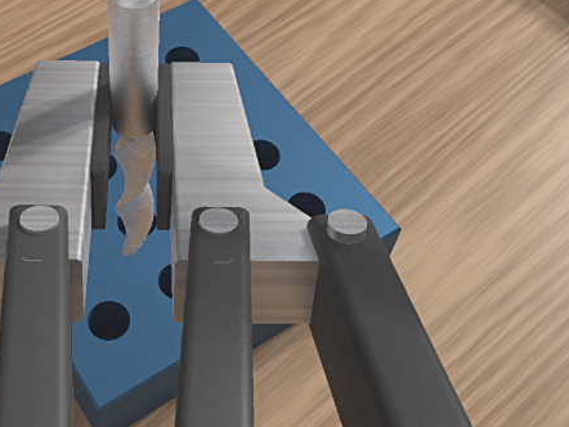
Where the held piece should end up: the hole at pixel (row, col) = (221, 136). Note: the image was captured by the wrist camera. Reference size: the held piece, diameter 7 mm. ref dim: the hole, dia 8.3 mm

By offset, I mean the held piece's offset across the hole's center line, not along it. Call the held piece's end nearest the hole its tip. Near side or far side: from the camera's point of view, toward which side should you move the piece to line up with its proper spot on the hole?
Far side

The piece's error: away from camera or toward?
Toward the camera.
